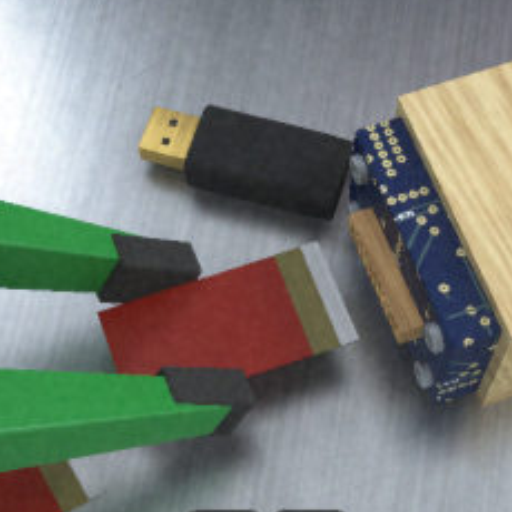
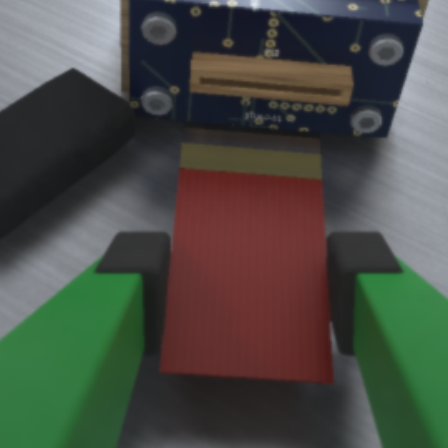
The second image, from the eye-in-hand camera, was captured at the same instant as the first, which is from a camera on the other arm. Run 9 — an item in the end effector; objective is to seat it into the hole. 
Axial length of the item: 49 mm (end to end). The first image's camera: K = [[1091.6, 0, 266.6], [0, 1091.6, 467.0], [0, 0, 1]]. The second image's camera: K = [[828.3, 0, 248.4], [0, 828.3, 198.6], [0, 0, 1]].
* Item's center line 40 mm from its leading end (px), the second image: (248, 321)
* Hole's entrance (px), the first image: (373, 278)
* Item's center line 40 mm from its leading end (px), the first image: (157, 348)
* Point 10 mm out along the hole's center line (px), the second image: (271, 126)
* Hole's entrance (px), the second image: (271, 88)
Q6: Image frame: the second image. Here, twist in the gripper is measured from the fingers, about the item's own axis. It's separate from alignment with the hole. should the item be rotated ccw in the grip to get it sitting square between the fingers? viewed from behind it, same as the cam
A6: yes
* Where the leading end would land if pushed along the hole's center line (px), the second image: (252, 110)
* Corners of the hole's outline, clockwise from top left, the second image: (200, 78), (342, 91), (340, 97), (199, 85)
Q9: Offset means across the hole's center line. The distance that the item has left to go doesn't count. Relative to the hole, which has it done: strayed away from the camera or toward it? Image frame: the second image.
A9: away
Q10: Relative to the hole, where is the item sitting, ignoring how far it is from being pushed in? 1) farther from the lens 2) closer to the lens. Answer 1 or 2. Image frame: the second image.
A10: 1
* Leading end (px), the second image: (251, 134)
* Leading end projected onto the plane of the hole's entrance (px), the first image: (366, 280)
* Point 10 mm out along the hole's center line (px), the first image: (327, 293)
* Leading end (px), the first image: (338, 290)
